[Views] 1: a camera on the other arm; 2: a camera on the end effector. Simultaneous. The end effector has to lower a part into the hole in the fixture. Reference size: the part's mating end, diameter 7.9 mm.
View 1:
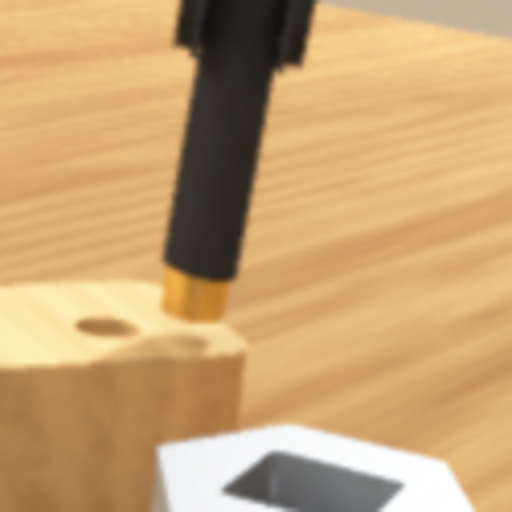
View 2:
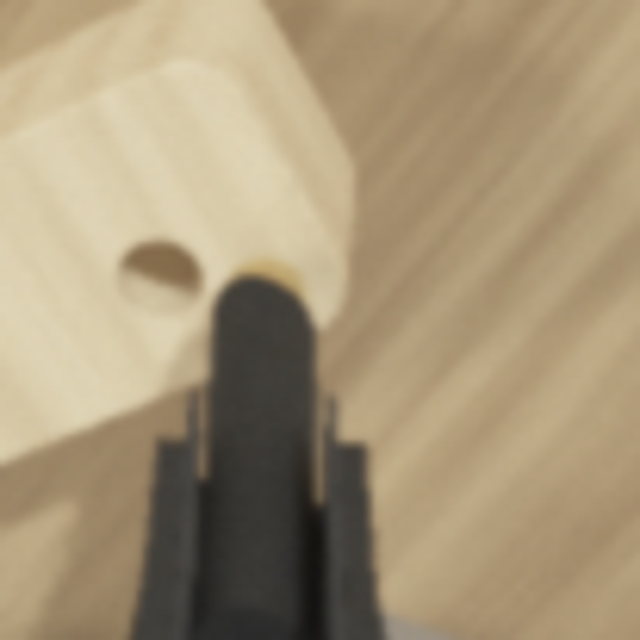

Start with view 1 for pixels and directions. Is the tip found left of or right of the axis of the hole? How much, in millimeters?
right, 9.9 mm
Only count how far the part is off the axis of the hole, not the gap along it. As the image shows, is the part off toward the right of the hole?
Yes
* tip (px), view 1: (191, 313)
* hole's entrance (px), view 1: (107, 327)
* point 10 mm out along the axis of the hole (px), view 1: (115, 248)
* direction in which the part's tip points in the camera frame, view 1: [-0.17, 0.97, 0.18]
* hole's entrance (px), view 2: (160, 278)
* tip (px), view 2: (265, 294)
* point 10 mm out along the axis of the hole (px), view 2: (146, 334)
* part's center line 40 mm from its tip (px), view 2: (259, 560)
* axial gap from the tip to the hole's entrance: 2.7 mm
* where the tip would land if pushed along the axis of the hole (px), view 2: (267, 279)
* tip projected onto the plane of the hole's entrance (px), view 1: (188, 335)
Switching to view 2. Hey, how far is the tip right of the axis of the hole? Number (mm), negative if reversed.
9.6
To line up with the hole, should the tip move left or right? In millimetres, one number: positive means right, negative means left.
-9.6
